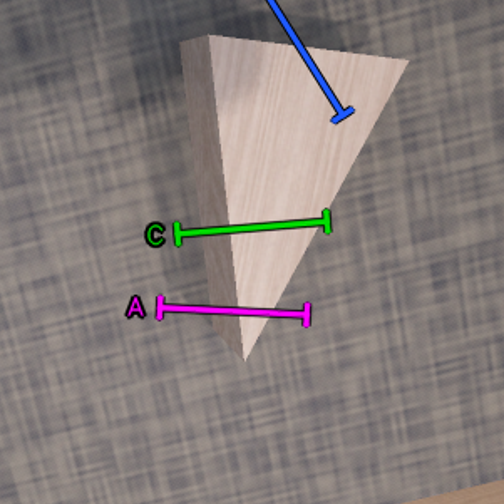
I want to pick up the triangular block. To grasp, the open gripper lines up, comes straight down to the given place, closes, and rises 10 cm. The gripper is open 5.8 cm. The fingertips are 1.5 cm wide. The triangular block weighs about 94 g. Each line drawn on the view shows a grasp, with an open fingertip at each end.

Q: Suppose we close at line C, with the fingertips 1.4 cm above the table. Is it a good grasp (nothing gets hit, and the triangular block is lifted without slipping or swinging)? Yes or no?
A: Yes
